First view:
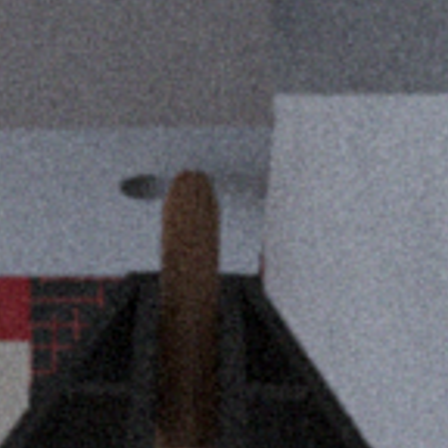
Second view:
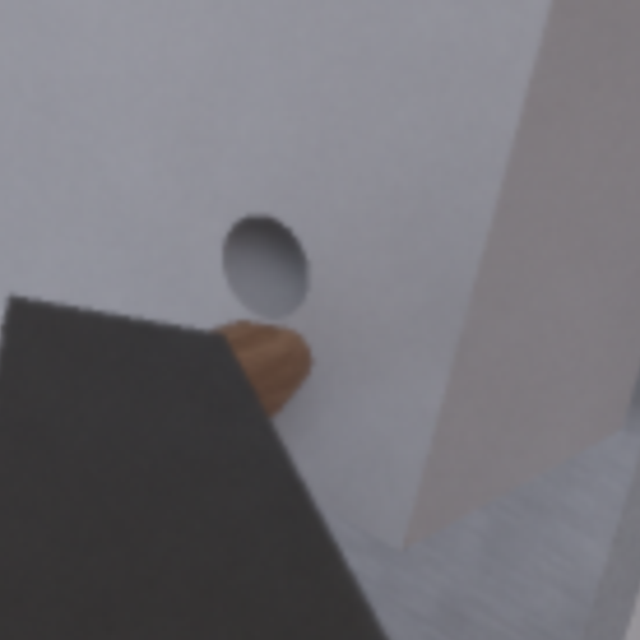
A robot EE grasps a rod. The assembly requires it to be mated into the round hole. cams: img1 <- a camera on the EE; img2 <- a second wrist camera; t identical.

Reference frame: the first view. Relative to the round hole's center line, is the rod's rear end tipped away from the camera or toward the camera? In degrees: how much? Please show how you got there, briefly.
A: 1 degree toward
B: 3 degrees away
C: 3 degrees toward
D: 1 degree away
If it were straight, the rod would be seen about 64° from end-on
It's seen about 67° from end-on
Its rear end leans 67 - 64 = 3° away from the camera, so its tip points toward the camera
Answer: B

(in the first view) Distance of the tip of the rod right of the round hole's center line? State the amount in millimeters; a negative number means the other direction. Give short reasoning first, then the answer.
Tip at (191, 176), round hole at (148, 187)
Gap along the axis ≈ 0.2 mm
Pushed straight in, it lands at (191, 174)
Its miss has a component of 42.9 px right
Scale that way ≈ 8.63 px/mm
Offset = 42.9 / 8.63 = 5.0 mm
Answer: 5.0

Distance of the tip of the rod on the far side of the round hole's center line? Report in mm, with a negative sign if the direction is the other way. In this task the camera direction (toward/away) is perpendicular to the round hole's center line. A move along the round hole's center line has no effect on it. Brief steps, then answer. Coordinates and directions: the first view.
The first view: tip at (191, 176), round hole at (148, 187)
The second view: tip at (288, 356), round hole at (265, 267)
Let g be the gap along the axis, d the offset away from the first view's camera, and s the offset to the right in the first view
s ≈ 5.0 mm
In the first view it looks -1.3 mm out along the axis: 0.9 g + 0.43 d - 0.01 s = -1.3
In the second view it looks 6.0 mm across the axis (down is positive): -0.69 d + 0.73 s = 6.0
Solving: g = 0.2 mm, d = -3.4 mm
Answer: -3.4
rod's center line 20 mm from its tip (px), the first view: (188, 343)
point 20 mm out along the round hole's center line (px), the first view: (148, 349)
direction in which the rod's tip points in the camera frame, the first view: [0.03, -0.93, 0.36]
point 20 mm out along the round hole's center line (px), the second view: (66, 347)
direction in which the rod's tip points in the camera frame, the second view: [0.70, -0.20, 0.69]
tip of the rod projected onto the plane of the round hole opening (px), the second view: (290, 355)

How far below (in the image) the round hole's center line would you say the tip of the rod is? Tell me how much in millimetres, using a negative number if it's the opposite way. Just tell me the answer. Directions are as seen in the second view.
6.0

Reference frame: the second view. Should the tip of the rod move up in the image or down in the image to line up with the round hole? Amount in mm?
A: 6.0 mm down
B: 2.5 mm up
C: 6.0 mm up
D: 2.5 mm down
C
